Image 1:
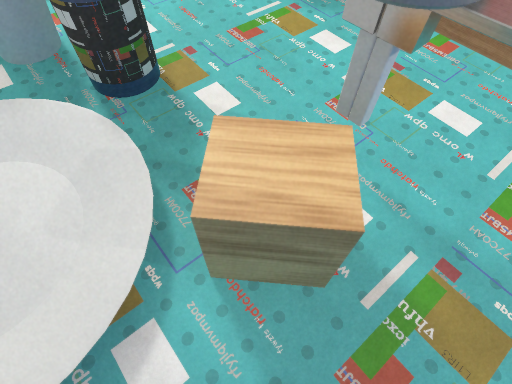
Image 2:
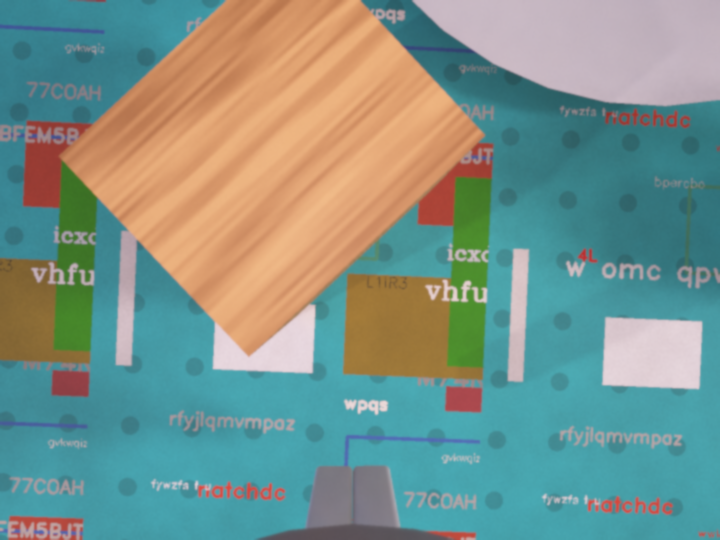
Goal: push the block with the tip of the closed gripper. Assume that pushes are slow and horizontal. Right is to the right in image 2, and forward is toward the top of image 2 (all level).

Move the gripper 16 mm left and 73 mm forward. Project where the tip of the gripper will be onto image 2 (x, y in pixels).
(298, 240)

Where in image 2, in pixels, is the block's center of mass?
(295, 180)

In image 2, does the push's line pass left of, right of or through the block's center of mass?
Left of it

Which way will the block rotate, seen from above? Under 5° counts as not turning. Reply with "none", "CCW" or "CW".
CW

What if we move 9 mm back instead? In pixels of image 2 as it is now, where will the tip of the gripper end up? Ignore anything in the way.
(352, 512)
